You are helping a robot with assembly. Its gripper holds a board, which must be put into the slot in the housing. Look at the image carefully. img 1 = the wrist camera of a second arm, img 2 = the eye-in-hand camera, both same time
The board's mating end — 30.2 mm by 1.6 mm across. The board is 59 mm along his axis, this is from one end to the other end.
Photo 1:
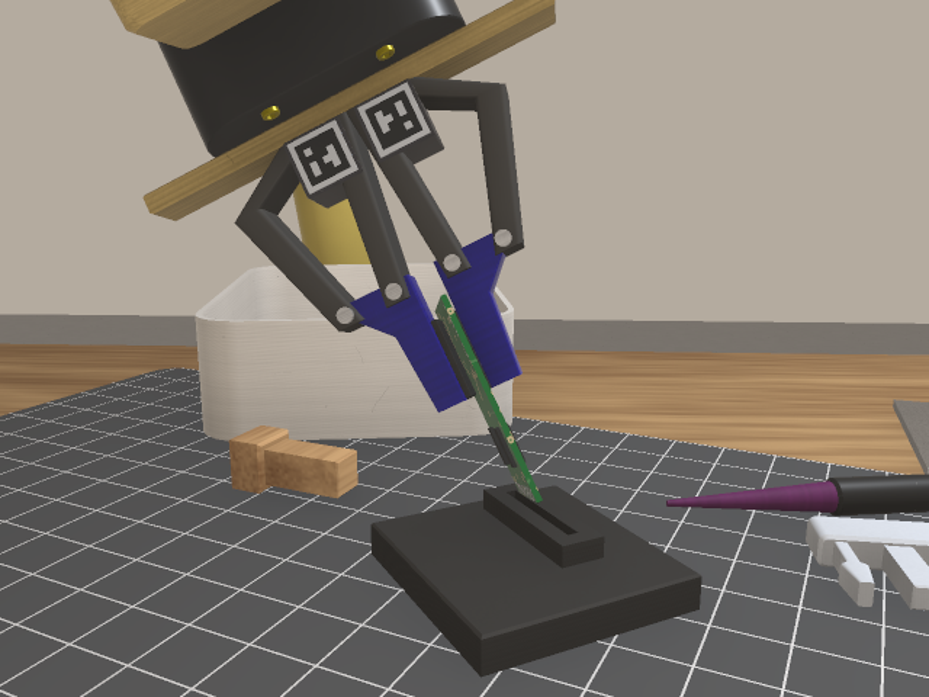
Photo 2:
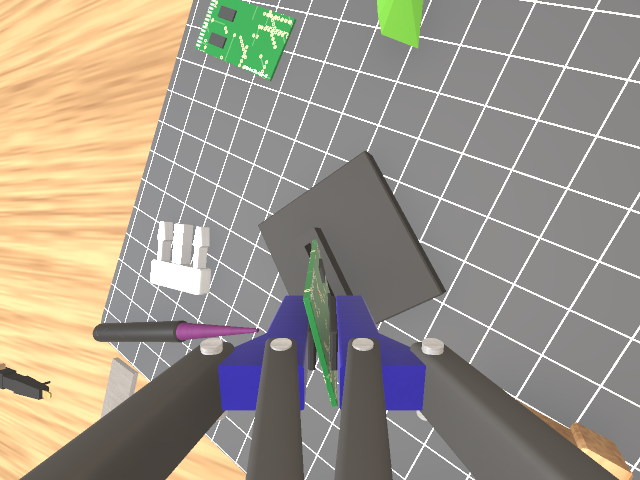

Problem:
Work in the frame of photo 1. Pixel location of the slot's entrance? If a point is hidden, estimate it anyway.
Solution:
(540, 511)
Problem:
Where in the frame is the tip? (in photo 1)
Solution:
(530, 496)
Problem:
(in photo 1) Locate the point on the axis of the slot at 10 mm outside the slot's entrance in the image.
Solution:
(540, 477)
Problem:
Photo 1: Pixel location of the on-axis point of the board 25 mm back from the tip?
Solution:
(491, 413)
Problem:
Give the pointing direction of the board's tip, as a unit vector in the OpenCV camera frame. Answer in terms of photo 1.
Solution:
[0.42, 0.90, -0.05]
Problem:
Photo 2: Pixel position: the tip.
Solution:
(323, 275)
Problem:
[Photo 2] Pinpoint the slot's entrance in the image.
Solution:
(322, 277)
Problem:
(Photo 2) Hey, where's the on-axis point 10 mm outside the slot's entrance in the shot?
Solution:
(311, 280)
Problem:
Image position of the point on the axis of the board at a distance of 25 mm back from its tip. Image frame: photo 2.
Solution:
(322, 299)
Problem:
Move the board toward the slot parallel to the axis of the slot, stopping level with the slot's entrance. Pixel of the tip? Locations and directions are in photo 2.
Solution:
(328, 274)
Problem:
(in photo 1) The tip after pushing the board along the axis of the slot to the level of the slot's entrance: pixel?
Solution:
(530, 513)
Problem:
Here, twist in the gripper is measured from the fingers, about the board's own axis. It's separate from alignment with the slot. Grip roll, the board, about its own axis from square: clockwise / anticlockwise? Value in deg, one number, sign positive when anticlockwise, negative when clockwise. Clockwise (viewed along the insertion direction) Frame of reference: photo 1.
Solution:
13
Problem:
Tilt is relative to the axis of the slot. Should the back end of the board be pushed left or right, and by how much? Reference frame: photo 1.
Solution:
Right, 26°
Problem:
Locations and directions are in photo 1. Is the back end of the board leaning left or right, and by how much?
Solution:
Left, 26°
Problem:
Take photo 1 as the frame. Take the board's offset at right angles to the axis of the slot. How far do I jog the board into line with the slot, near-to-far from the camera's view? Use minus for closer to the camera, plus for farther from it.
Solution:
+2 mm
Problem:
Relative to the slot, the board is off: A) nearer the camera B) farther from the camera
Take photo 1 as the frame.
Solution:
A
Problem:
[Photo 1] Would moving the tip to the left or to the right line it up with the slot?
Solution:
Right
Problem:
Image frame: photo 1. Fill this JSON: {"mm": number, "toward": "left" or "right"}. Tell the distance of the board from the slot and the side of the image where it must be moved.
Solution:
{"mm": 3, "toward": "right"}
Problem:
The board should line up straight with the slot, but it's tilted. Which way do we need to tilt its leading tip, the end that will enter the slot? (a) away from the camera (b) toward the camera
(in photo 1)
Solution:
a
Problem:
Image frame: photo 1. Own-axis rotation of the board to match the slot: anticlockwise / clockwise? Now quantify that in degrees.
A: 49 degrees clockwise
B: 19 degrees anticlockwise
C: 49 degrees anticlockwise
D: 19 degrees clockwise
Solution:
B
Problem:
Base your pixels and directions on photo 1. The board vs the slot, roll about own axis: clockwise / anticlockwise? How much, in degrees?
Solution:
19 degrees clockwise
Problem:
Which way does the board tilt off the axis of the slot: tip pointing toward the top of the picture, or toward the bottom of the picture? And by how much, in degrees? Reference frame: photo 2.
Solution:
19 degrees up
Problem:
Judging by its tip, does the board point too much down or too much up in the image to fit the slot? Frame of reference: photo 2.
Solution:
up
